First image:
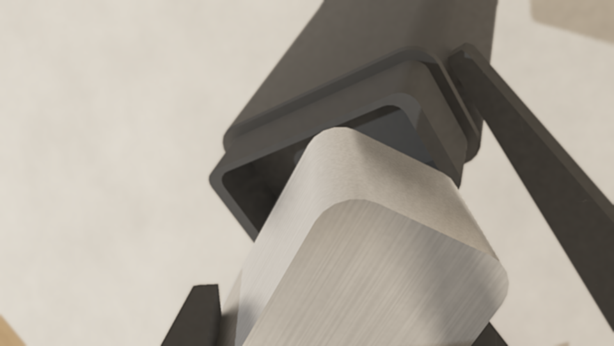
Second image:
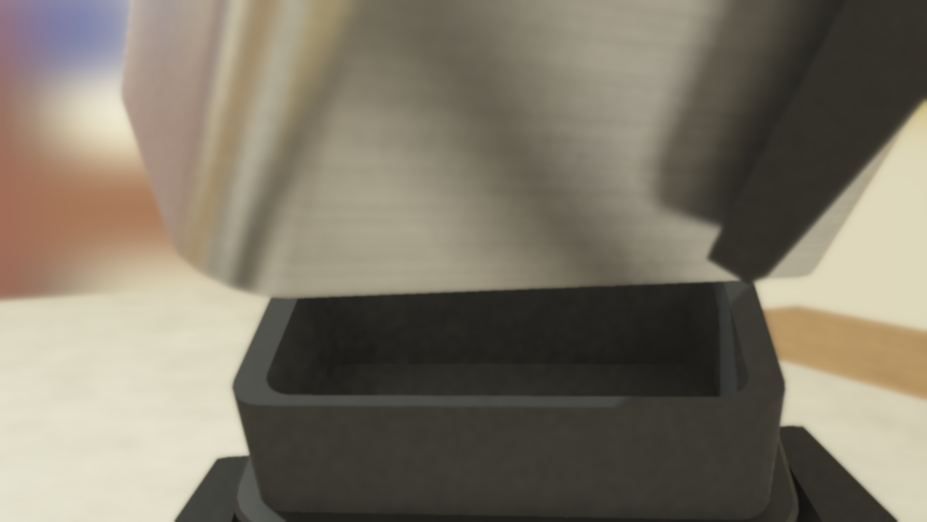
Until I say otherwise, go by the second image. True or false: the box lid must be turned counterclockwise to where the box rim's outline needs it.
False
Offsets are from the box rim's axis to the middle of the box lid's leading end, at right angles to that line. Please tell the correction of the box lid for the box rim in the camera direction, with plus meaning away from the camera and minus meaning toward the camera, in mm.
+8.6 mm
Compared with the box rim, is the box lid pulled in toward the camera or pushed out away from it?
Pulled in
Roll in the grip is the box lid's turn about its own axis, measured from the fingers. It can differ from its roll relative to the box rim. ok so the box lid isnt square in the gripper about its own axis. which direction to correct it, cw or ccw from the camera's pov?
ccw
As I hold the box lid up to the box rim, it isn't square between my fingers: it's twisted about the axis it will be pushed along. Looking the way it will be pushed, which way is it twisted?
Clockwise
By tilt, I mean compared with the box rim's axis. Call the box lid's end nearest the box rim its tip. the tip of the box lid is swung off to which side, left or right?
left
